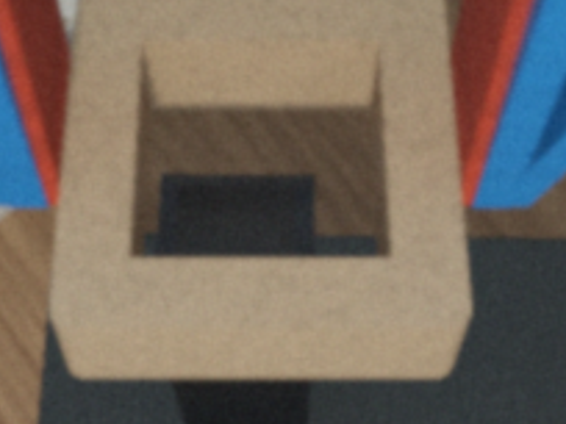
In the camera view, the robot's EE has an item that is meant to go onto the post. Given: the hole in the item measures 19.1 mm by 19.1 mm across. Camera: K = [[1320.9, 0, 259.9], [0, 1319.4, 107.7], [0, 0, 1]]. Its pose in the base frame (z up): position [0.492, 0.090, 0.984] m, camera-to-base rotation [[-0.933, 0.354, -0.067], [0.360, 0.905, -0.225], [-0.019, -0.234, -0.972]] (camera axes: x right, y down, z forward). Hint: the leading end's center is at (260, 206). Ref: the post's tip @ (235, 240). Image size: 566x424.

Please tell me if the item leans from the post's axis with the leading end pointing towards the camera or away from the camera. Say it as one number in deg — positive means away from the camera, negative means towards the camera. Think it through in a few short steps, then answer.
If it were straight, the item would be seen about 21° from end-on
It's seen about 27° from end-on
Its rear end leans 27 - 21 = 6° away from the camera, so its leading end points towards the camera
So: -6
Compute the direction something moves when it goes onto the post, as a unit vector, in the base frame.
[0.08, 0.19, -0.98]
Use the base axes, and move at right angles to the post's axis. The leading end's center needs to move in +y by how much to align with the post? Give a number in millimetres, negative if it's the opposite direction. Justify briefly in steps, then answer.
Move right ≈ -2.4 mm, along [-0.96, 0.29, -0.02]
Move away from the camera ≈ 1.0 mm, along [-0.28, -0.94, -0.20]
y: -2.4 × 0.29 + 1.0 × -0.94 = -1.6 mm
So: -1.6
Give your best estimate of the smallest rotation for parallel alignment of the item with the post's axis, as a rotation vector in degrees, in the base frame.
[-5, 3, 0]
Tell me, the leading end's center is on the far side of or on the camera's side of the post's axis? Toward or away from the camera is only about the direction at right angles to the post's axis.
camera's side
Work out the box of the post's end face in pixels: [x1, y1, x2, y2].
[173, 185, 294, 298]
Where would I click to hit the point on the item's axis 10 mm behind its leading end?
(260, 147)
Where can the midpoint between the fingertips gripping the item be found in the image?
(260, 138)
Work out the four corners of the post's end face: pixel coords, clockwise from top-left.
(179, 185), (294, 186), (293, 298), (173, 296)
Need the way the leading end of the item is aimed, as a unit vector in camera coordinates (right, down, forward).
[0.00, 0.52, 0.85]
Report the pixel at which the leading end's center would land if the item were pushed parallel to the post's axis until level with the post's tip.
(262, 248)
